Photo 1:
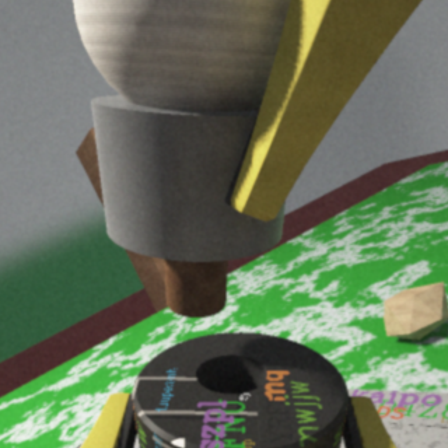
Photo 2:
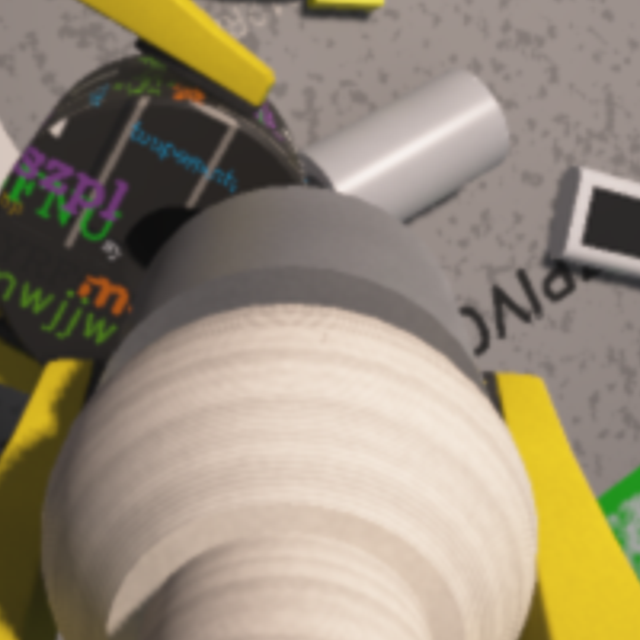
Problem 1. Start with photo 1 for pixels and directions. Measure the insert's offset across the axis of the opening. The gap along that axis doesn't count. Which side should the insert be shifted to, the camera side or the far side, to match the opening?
The camera side, 15 mm.

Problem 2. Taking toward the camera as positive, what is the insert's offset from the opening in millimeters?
-15 mm

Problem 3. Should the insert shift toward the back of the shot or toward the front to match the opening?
Toward the front

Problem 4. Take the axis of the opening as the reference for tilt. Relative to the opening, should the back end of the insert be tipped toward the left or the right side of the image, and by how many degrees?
Toward the left side, 2 degrees

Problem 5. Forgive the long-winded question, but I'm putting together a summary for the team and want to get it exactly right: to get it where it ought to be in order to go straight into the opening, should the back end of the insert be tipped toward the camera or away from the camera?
Away

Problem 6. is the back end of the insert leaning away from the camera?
no

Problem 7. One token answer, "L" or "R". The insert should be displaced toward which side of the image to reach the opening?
R
